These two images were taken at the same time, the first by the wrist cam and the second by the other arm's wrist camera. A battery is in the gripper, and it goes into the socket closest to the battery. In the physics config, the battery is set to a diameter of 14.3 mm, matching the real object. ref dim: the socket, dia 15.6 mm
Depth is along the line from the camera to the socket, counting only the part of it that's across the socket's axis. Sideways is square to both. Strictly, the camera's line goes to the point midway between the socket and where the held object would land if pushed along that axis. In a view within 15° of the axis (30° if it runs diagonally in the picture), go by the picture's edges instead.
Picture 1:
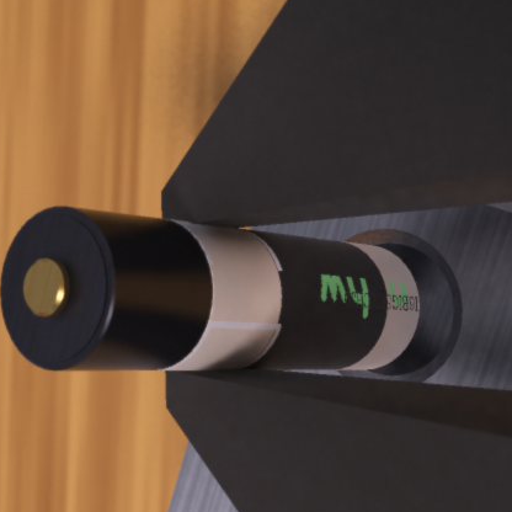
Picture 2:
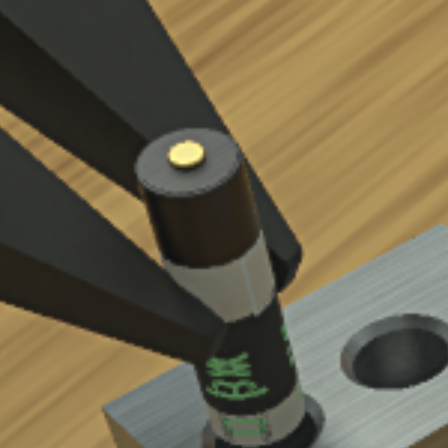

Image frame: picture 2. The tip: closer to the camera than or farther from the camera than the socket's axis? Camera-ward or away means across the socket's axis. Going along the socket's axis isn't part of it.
Closer

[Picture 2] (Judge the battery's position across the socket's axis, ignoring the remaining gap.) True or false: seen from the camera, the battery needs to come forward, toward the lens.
False

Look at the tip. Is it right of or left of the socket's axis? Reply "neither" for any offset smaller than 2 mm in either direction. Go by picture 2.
neither

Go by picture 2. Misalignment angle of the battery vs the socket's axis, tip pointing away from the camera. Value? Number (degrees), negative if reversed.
7

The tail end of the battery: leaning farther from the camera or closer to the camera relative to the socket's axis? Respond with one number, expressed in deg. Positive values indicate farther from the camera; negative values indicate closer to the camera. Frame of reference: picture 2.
-7
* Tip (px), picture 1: (364, 307)
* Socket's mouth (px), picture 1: (383, 309)
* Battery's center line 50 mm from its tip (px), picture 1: (51, 287)
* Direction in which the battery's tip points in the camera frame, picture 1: [0.71, 0.05, 0.70]
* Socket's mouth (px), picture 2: (263, 428)
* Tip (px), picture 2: (258, 413)
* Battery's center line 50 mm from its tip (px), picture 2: (188, 160)
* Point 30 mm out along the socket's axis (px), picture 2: (213, 273)
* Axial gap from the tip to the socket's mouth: 3.7 mm
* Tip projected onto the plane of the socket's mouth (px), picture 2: (264, 431)
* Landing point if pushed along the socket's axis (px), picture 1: (379, 306)

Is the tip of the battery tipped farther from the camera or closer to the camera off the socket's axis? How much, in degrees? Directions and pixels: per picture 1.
Closer, 6°
